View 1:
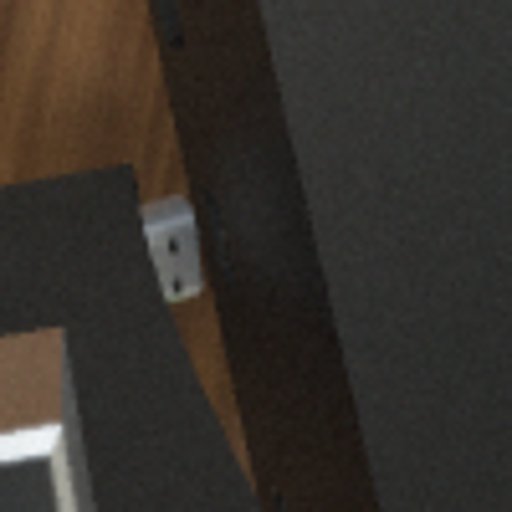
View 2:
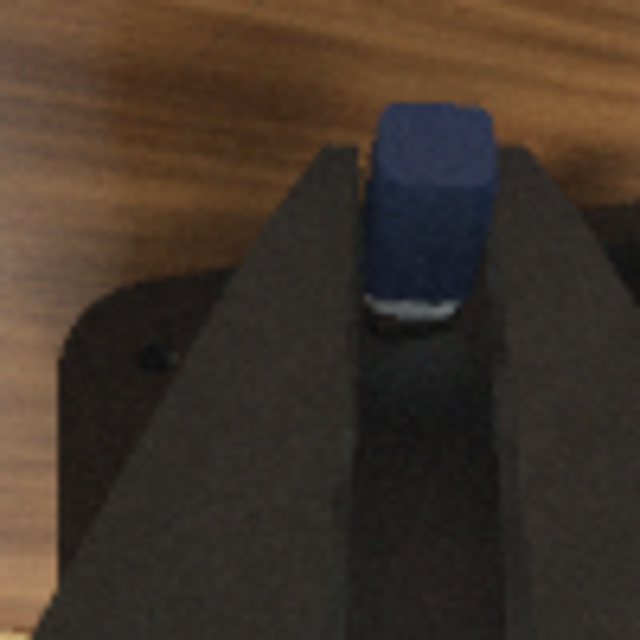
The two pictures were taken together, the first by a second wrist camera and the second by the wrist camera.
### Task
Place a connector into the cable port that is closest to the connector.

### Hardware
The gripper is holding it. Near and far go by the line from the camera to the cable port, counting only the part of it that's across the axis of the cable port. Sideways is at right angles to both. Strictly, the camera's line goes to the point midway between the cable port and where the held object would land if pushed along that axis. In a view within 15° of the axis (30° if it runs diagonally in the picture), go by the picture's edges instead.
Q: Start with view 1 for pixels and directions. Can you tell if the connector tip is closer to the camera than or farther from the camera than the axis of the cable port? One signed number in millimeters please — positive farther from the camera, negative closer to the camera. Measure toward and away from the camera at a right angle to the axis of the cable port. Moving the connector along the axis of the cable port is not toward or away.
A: +0.7
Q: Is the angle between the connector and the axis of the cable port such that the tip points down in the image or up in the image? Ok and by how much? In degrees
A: Down, 3°
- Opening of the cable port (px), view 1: (218, 236)
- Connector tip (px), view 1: (190, 243)
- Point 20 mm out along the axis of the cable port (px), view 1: (63, 295)
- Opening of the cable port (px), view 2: (412, 314)
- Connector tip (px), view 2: (411, 292)
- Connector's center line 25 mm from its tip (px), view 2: (432, 169)
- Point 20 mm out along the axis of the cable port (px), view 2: (411, 215)
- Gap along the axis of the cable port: 3.5 mm
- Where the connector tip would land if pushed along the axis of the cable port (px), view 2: (411, 308)
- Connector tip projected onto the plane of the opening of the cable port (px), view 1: (216, 233)
